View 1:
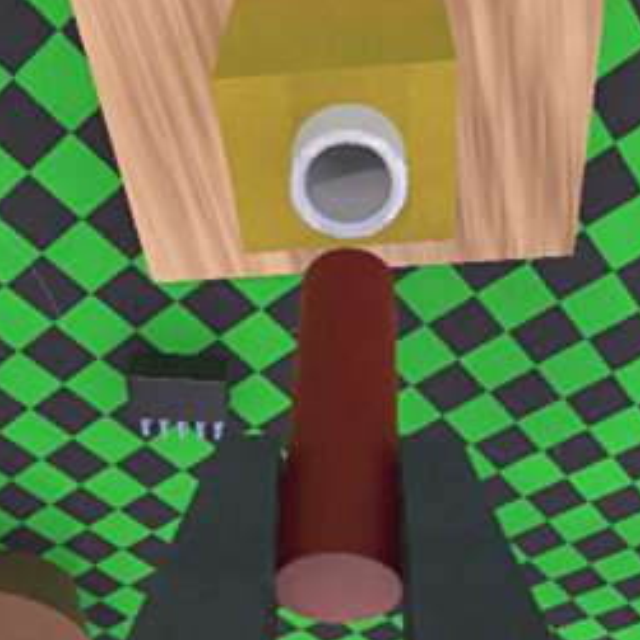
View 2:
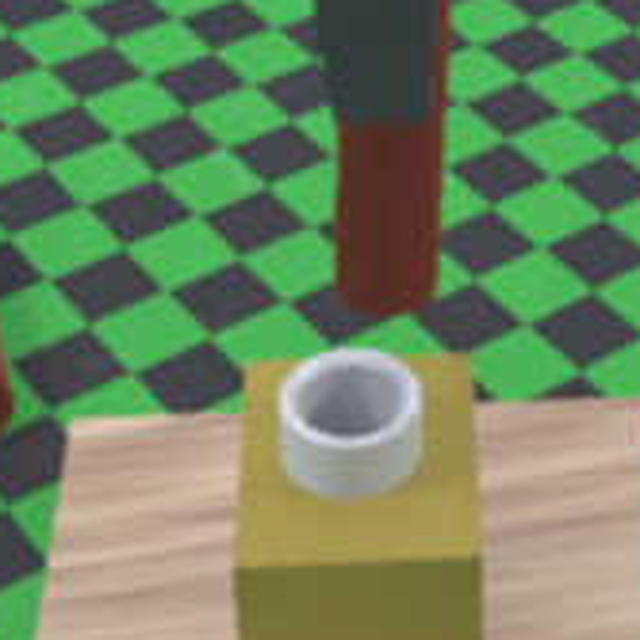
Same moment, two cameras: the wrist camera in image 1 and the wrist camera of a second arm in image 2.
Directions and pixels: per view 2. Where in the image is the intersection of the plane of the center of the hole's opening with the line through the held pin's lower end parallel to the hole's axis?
(388, 395)
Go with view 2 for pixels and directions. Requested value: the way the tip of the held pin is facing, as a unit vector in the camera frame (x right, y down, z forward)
[-0.08, 0.84, 0.53]
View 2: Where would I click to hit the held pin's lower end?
(386, 281)
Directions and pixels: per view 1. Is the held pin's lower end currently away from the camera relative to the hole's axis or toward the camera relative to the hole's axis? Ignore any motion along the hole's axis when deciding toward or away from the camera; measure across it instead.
away
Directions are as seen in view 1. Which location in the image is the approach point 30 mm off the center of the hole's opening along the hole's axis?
(347, 301)
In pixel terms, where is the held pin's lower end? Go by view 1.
(348, 286)
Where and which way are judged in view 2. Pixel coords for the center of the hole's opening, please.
(350, 395)
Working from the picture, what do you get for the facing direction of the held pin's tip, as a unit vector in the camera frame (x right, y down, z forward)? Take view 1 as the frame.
[0.03, -0.74, 0.67]
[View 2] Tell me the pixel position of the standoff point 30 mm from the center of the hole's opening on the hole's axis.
(345, 215)
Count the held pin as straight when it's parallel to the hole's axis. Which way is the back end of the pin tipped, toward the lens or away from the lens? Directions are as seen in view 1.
Away from the lens
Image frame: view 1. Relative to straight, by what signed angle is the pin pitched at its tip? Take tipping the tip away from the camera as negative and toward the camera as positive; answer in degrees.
+2°
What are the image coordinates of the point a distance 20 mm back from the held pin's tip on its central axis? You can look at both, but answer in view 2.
(390, 157)
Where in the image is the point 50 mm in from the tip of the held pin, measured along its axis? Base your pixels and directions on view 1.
(337, 576)
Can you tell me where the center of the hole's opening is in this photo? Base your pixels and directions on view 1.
(348, 187)
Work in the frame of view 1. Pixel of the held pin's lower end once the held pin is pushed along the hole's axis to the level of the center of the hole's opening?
(349, 216)
